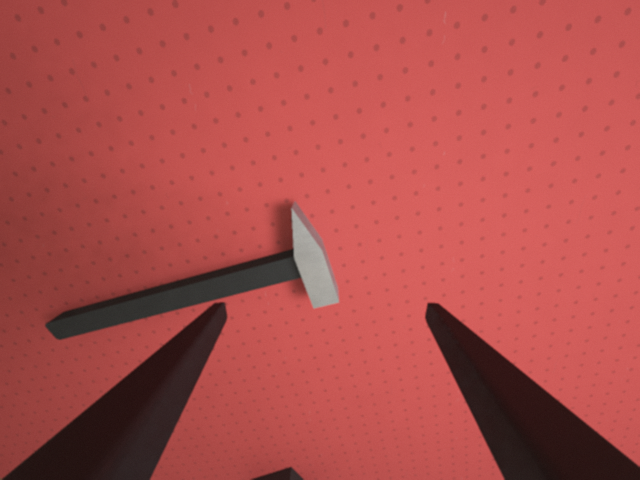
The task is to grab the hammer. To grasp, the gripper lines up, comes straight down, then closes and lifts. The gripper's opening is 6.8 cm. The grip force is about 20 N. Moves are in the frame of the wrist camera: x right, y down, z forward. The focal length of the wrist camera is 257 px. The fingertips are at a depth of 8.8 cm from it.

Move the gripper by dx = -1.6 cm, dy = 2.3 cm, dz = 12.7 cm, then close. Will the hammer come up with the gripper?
Yes.
